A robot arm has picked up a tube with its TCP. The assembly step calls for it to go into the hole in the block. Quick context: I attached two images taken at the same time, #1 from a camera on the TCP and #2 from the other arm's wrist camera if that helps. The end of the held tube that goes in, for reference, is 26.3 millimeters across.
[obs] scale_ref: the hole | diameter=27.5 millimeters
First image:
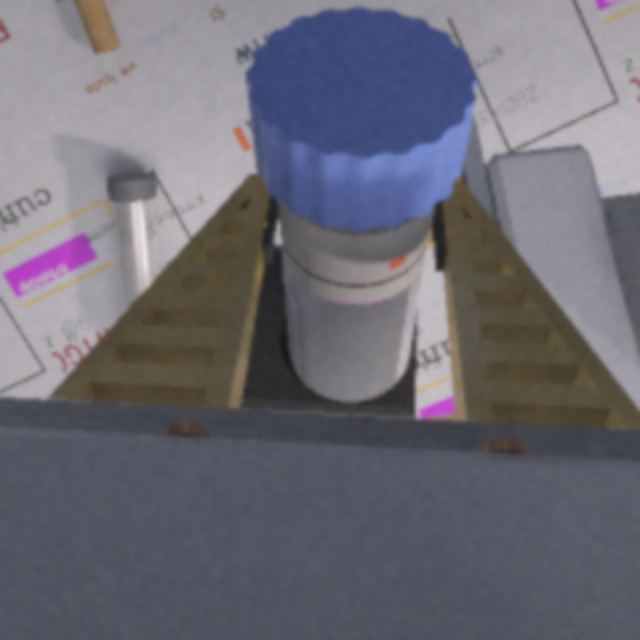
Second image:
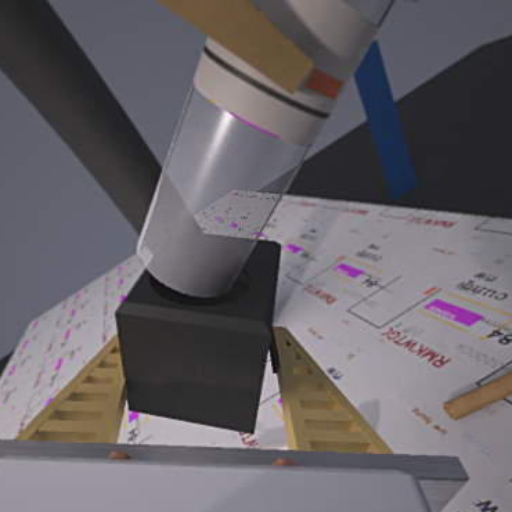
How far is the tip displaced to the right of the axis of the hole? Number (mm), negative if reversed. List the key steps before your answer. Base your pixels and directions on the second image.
Tip at [184, 265], hole at [200, 277]
Gap along the axis ≈ 4.5 mm
Pushed straight in, it lands at [184, 280]
Its miss has a component of 15.2 px to the left
Scale that way ≈ 3.7 px/mm
Offset = 15.2 / 3.7 = 4.1 mm
Final answer: -4.1
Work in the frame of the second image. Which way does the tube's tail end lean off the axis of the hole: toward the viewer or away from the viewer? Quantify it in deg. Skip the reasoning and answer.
5° toward
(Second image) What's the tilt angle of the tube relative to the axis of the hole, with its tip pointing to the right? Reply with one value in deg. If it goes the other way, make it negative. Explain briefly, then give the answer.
Tip at [184, 265]
50 mm back along its center line: [285, 45]
If it were straight, that would be at [184, 17]
The difference has a component of 100.7 px to the right
At about 5.57 px/mm, that's 100.7 / 5.57 = 18.1 mm
Its tail end leans asin(18.1 / 50) = 21° that way, so its tip points to the left
Final answer: -21
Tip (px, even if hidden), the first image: [349, 347]
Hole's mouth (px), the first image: [338, 333]
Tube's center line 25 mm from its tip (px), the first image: [352, 284]
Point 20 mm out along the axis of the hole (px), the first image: [337, 318]
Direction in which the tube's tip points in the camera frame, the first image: [0.00, 0.66, 0.75]
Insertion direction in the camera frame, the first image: [0.02, 0.34, 0.94]
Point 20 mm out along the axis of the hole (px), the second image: [202, 204]
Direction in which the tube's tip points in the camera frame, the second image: [-0.38, 0.68, 0.63]
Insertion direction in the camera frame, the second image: [-0.02, 0.79, 0.62]
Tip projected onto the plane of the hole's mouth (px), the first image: [349, 350]
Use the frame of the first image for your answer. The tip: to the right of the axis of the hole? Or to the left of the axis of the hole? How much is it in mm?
2.4 mm right
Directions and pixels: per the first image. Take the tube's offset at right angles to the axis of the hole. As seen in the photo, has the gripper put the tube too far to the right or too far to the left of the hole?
It has put it too far to the right.
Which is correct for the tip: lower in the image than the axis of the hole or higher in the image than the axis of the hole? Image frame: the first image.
Lower
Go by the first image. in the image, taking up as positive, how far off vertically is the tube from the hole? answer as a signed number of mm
-3.8 mm
